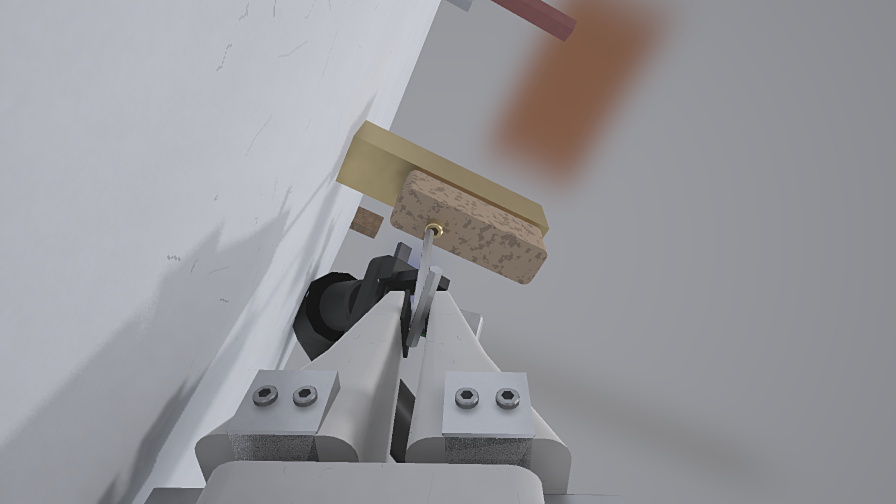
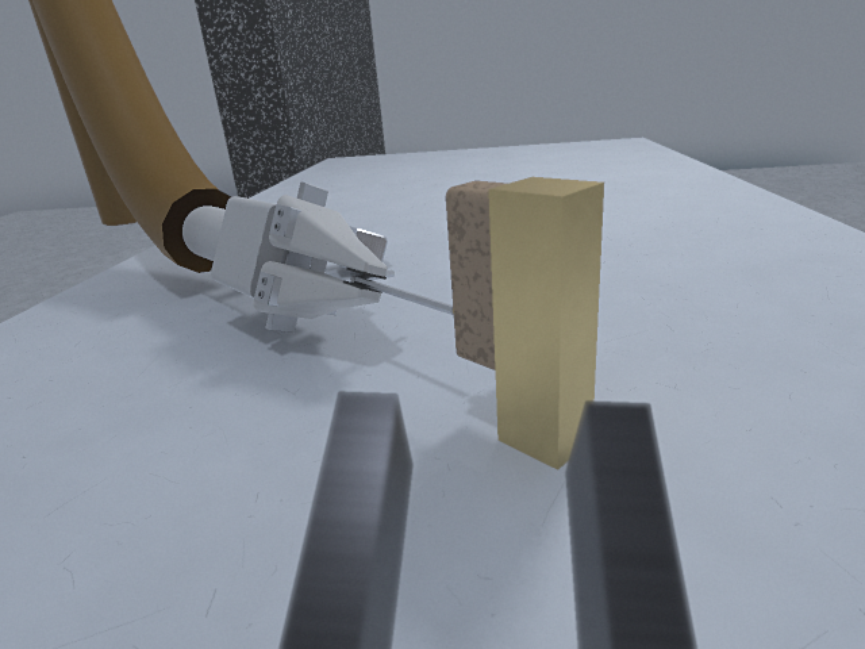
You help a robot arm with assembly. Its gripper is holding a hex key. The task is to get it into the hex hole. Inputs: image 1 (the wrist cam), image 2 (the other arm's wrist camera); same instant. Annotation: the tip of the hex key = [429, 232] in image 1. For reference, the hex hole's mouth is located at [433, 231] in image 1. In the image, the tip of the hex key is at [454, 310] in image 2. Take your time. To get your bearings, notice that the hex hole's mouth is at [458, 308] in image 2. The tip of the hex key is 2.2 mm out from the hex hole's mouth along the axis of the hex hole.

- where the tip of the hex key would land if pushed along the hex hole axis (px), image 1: [429, 230]

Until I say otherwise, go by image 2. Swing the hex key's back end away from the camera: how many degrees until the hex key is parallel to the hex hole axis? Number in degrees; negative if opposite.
0

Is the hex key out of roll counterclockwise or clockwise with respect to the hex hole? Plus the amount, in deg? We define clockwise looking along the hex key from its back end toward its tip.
Can't tell exactly from this view: probably between 13° clockwise and 15° counterclockwise. A closer look or another angle would help.
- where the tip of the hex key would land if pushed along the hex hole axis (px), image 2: [458, 311]
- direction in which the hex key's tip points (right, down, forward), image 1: [0.02, -0.46, 0.89]
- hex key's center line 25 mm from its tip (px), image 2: [417, 299]

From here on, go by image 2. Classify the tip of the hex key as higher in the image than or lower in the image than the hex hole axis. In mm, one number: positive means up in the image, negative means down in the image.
-1.6

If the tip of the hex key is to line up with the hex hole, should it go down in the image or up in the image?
up
